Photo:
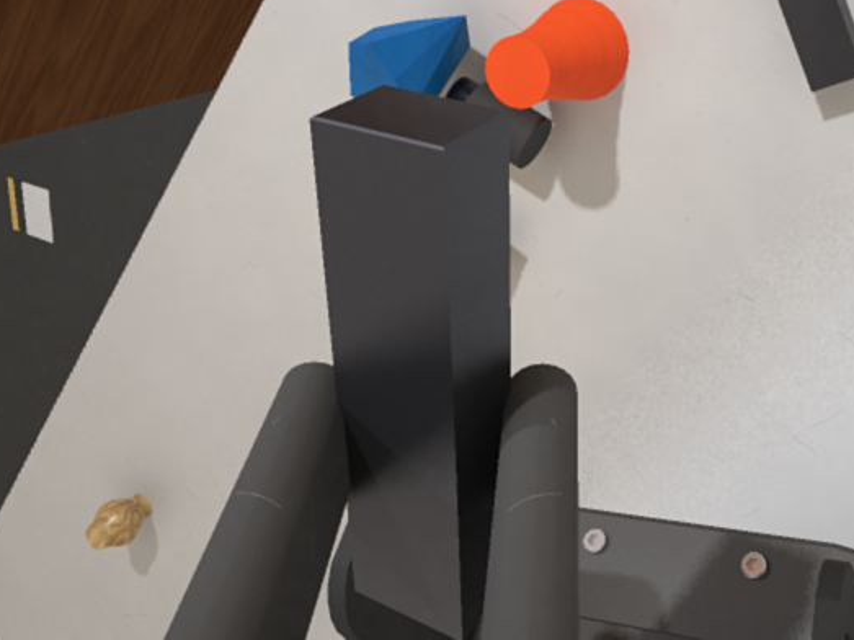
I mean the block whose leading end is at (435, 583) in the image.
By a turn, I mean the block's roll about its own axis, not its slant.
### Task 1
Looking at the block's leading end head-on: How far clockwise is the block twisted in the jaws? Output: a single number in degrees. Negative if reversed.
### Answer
-28
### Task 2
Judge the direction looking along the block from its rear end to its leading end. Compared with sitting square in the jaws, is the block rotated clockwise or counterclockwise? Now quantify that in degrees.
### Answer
28 degrees clockwise
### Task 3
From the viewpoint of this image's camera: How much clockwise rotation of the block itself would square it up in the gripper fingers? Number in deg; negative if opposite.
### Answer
-28
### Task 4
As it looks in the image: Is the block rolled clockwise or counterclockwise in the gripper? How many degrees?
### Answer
28 degrees clockwise
